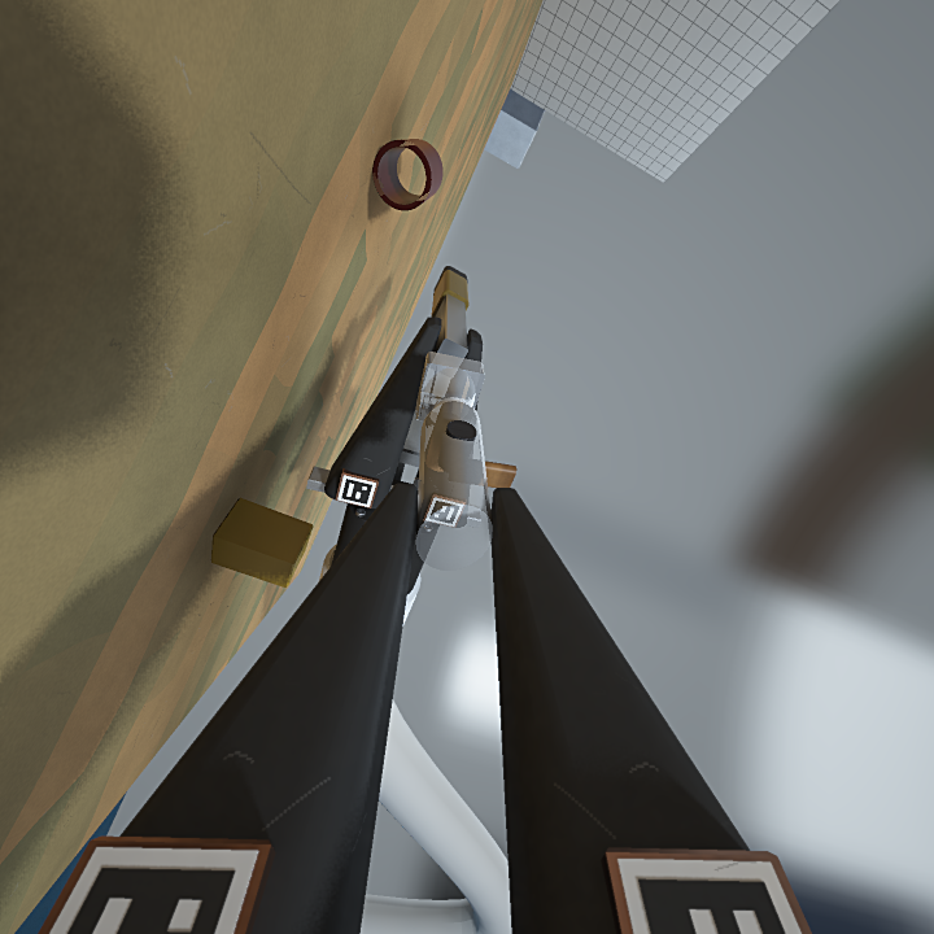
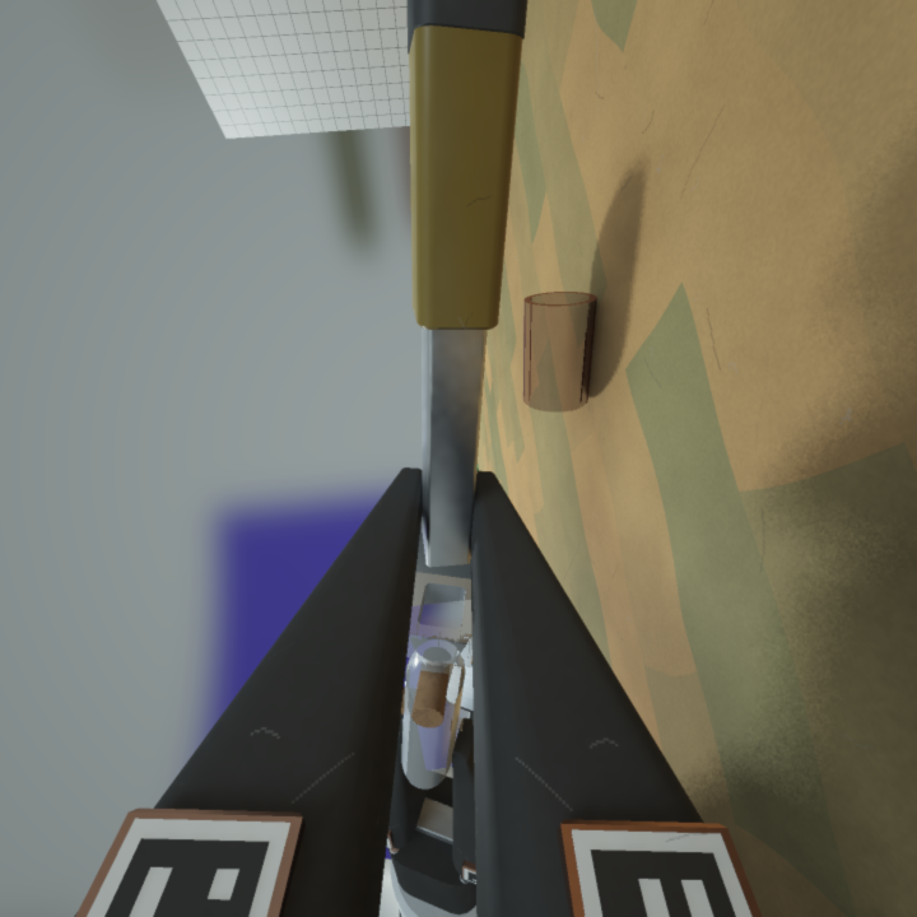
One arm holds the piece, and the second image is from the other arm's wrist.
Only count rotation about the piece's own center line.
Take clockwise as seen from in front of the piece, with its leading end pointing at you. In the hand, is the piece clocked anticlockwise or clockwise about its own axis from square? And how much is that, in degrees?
12° anticlockwise
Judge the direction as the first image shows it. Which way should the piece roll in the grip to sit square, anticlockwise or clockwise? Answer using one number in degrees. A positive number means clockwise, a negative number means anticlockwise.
-12
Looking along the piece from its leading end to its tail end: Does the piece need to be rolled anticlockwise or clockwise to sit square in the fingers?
clockwise
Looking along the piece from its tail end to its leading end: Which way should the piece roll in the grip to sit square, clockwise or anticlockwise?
anticlockwise
